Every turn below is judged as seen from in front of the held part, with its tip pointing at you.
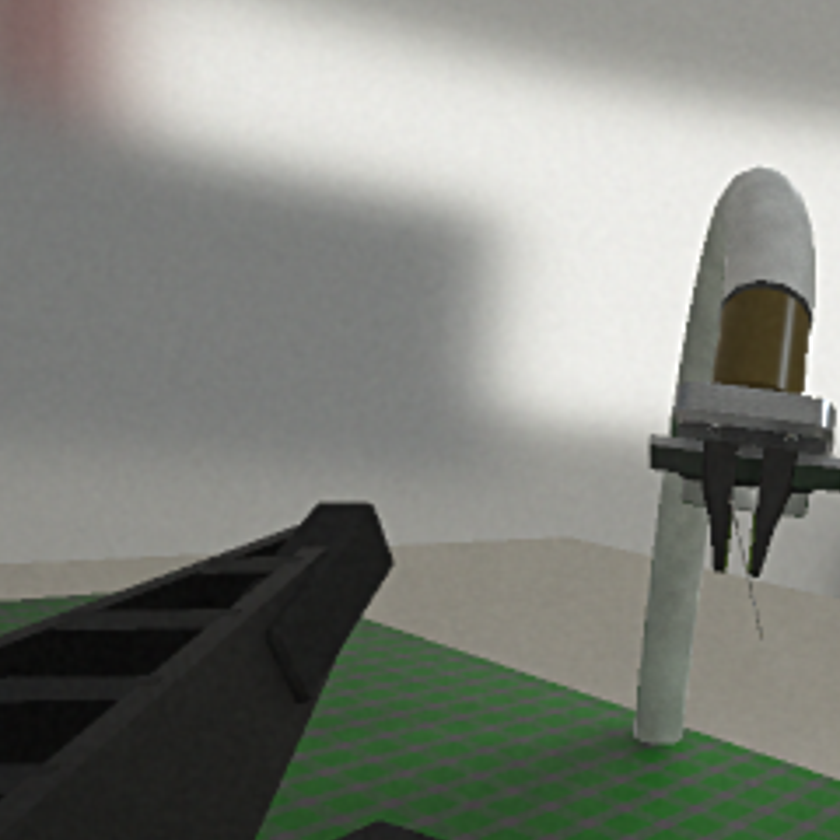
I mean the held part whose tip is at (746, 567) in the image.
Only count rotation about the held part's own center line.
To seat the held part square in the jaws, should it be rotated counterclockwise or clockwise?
clockwise
